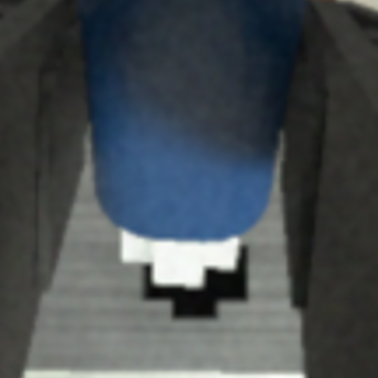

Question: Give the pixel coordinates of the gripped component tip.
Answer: [180, 235]
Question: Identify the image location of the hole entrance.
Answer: [195, 273]
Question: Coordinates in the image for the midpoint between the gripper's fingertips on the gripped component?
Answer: [188, 80]
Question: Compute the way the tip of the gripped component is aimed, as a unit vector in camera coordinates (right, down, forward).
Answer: [-0.08, 0.42, 0.90]
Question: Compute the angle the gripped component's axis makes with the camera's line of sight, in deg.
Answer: 22°
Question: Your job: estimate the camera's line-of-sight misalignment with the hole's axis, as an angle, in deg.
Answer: 23°
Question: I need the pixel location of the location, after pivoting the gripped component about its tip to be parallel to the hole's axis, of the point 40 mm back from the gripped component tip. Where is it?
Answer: [170, 33]
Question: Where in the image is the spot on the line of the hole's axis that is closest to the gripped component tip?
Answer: [194, 237]
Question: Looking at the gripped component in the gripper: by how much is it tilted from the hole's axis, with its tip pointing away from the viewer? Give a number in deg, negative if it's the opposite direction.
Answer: +2
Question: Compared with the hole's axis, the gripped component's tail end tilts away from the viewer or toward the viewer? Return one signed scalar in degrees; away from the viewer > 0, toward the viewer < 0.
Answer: -2
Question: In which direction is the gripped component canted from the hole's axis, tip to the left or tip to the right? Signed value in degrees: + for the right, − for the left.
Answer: -2
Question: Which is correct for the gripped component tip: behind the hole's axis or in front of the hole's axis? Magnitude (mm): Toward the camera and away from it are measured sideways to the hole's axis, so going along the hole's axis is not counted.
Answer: Behind, 0.3 mm
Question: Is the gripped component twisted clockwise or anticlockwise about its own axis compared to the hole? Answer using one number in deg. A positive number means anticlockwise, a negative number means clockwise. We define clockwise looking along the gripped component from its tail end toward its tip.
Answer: -3
